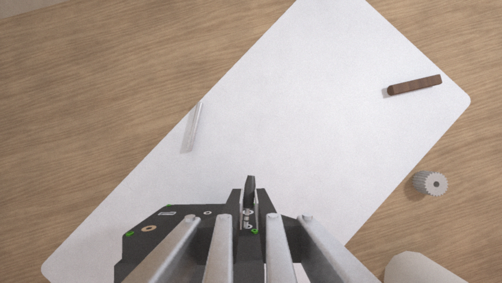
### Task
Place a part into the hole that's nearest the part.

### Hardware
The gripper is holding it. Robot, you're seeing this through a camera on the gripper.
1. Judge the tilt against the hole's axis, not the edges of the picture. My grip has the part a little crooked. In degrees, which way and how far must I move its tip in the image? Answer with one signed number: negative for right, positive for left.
-7°

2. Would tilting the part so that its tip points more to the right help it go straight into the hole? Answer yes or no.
yes

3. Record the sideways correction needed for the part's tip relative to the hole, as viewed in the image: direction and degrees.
Right, 7°

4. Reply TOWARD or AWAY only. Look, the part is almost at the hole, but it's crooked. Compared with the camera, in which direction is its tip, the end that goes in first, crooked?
TOWARD

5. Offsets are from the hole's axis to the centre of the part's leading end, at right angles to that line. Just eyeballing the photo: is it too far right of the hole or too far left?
It's too far left.

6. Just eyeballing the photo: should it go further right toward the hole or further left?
It should go further right.
